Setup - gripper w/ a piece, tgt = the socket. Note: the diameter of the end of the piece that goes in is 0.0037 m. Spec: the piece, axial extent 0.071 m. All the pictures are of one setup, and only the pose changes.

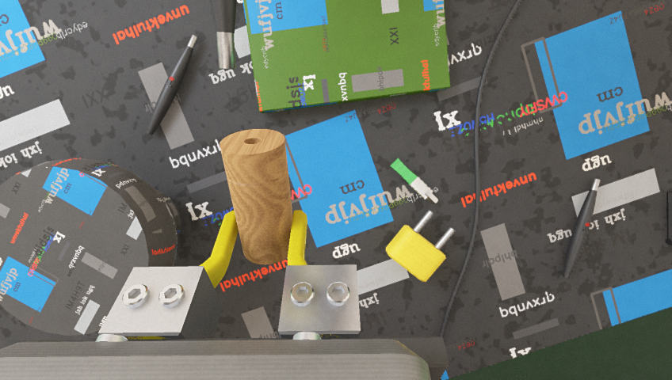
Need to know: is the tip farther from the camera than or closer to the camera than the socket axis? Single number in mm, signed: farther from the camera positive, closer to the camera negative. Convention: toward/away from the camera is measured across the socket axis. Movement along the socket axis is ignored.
-1
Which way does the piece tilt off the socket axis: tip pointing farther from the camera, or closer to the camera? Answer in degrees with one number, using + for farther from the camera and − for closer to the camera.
-8
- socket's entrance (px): (252, 140)
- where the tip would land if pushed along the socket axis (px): (241, 143)

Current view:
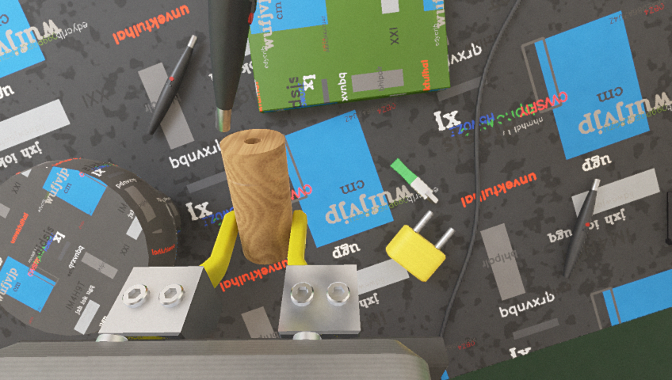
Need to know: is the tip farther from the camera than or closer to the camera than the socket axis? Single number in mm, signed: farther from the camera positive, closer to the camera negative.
3
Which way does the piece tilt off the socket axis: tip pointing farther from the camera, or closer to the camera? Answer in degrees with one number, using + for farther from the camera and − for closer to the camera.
24
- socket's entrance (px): (252, 140)
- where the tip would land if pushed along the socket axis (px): (225, 139)

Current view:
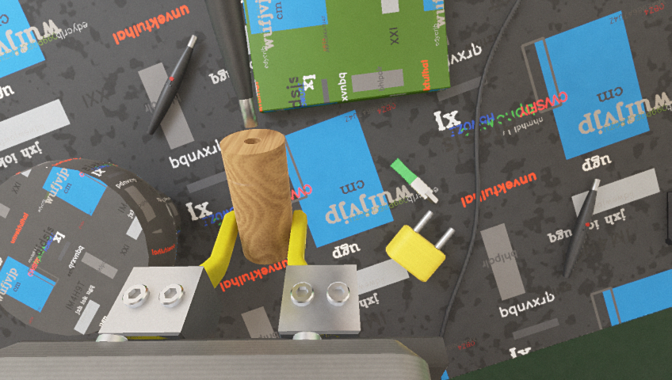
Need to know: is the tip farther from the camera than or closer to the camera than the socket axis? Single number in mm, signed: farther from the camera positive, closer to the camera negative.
3
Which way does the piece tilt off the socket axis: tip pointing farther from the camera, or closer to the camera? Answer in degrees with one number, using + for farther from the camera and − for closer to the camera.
-6
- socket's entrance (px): (252, 140)
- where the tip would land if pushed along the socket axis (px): (253, 136)

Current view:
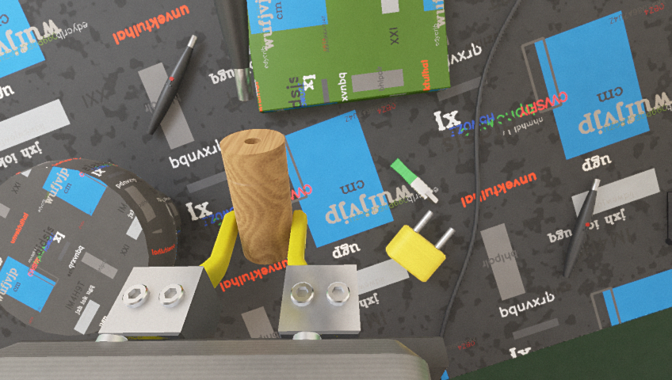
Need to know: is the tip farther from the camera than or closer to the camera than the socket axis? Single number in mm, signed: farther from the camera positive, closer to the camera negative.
0
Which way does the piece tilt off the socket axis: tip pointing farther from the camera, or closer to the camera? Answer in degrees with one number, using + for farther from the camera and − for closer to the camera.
0
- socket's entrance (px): (252, 140)
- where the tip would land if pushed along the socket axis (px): (252, 140)

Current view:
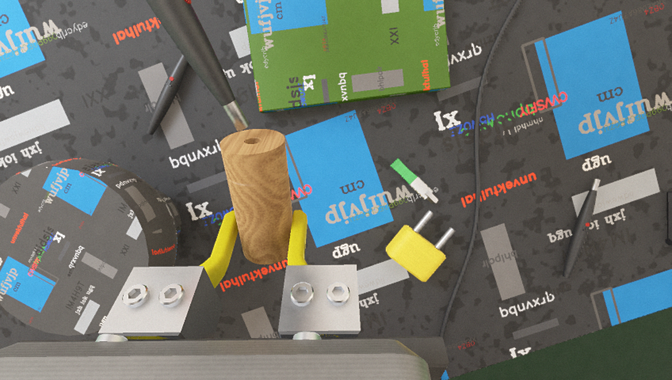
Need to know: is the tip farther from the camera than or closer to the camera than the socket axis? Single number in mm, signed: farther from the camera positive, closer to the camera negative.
3
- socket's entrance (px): (252, 140)
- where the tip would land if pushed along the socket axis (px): (245, 137)
